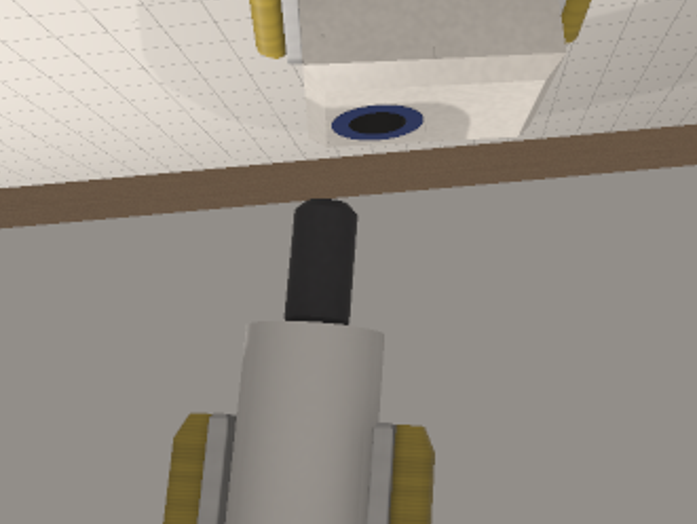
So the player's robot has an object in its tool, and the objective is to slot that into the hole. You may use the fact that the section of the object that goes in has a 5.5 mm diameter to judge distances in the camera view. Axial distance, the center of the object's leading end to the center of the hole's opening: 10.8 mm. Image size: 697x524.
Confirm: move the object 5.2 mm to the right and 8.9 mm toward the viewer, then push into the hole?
Not yet. That move goes the wrong way. Tilt the object's rear end 9° to the right and 3° toward the viewer, pivoting on its leading end. Shift the object 5.2 mm to the right and 8.9 mm away from the viewer. Then push it straight in.
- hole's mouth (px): (377, 123)
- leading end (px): (327, 204)
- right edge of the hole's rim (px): (406, 121)
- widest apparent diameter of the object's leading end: 44 px
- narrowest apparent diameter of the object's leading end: 11 px
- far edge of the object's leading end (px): (328, 209)
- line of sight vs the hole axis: 68°
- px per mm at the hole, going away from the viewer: 3.8
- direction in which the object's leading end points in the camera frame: [0.06, -0.97, 0.25]
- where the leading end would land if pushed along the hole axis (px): (319, 90)
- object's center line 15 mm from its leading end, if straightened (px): (338, 377)
